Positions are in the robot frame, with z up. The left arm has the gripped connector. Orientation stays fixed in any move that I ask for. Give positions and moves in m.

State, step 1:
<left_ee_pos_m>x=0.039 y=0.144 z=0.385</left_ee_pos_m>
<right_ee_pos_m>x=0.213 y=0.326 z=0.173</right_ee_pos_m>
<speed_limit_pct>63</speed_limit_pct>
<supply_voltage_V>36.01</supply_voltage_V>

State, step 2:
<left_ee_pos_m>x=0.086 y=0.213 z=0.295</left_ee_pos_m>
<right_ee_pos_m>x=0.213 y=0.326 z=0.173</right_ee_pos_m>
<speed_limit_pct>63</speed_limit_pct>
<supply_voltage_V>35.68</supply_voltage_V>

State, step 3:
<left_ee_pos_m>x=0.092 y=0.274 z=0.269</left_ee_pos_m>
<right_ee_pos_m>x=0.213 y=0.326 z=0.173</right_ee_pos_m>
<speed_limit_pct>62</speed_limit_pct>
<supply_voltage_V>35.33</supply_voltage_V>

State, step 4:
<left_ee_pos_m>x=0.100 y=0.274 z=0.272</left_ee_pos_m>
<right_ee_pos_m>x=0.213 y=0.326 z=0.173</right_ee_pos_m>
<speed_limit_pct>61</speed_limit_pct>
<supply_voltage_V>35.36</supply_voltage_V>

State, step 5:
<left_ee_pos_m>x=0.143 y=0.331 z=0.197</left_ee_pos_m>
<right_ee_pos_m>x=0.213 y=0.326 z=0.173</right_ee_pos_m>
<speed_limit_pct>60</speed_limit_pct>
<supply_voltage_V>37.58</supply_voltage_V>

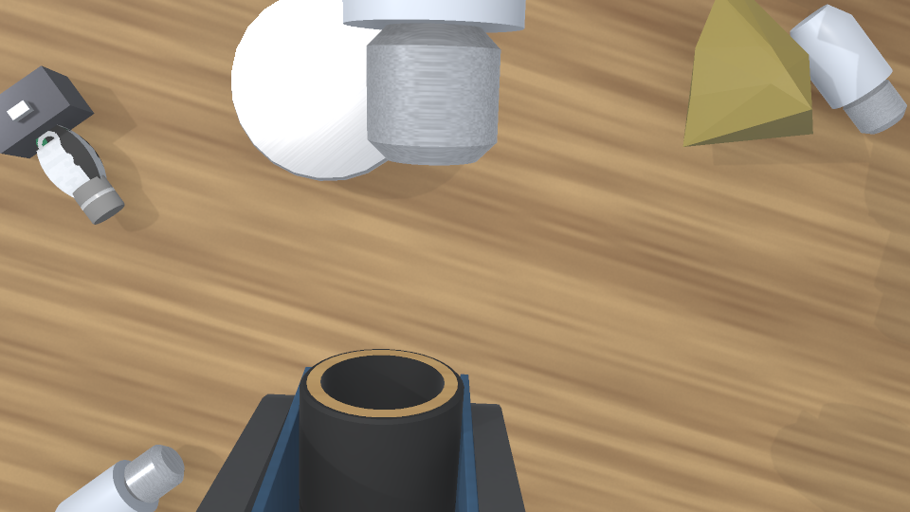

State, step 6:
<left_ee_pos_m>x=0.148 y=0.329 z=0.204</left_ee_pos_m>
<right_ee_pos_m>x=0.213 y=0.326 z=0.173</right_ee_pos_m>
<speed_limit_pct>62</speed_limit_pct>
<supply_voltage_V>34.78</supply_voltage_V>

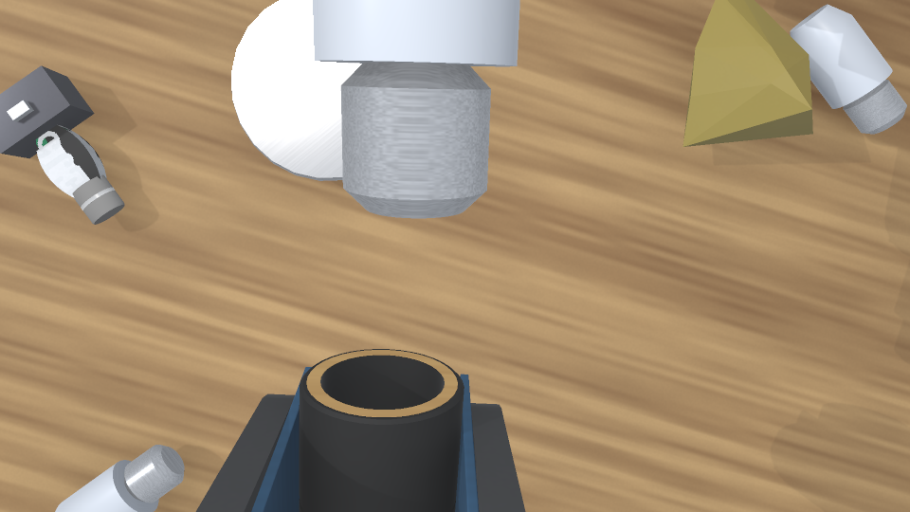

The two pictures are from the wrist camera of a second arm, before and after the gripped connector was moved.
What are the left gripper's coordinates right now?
x=0.148 y=0.329 z=0.204
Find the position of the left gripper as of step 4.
x=0.100 y=0.274 z=0.272
